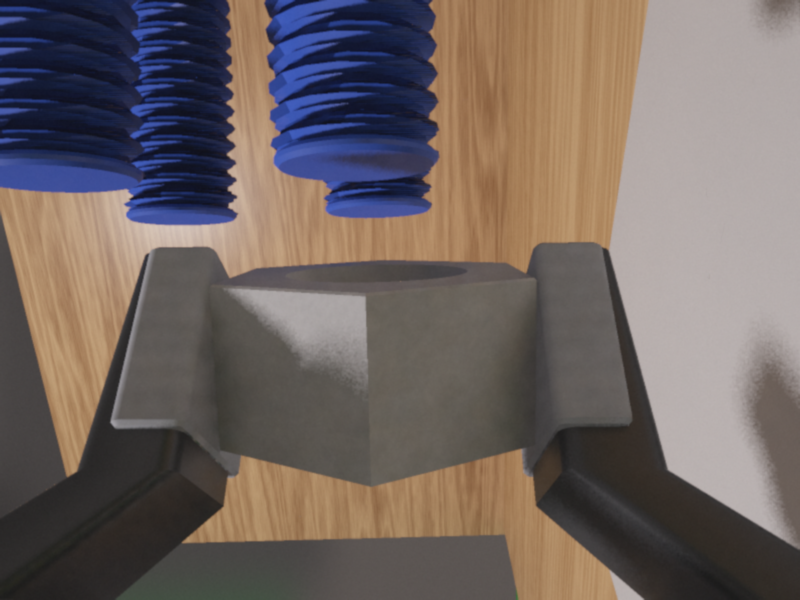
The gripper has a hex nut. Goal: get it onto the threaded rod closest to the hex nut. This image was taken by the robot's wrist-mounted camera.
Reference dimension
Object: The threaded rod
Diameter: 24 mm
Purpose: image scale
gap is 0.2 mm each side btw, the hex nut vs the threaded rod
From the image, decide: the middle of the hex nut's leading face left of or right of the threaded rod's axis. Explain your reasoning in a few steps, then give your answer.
Leading end at (377, 272), threaded rod at (356, 167)
Gap along the axis ≈ 15.0 mm
Pushed straight on, it lands at (372, 160)
Its miss has a component of 16.3 px right
Scale that way ≈ 7.28 px/mm
Offset = 16.3 / 7.28 = 2.2 mm
Answer: Right
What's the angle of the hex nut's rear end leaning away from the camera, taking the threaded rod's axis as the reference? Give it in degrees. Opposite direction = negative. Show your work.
Leading end at (377, 272)
20 mm back along its center line: (381, 415)
If it were straight, that would be at (382, 420)
The difference has a component of 3.7 px farther from the camera
At about 1.41 px/mm, that's 3.7 / 1.41 = 2.6 mm
Its rear end leans asin(2.6 / 20) = 7° that way, so its leading end points closer to the camera
Answer: 7
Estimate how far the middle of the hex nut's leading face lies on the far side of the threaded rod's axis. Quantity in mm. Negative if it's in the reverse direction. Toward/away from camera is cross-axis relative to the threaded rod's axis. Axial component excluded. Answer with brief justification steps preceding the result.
Leading end at (377, 272), threaded rod at (356, 167)
Gap along the axis ≈ 15.0 mm
Pushed straight on, it lands at (372, 160)
Its miss has a component of 6.4 px closer to the camera
Scale that way ≈ 1.49 px/mm
Offset = 6.4 / 1.49 = 4.3 mm
Answer: -4.3
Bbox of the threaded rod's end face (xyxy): [278, 149, 433, 181]
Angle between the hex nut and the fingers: 37°
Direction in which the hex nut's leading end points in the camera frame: [-0.02, -0.99, -0.14]
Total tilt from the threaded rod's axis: 7°
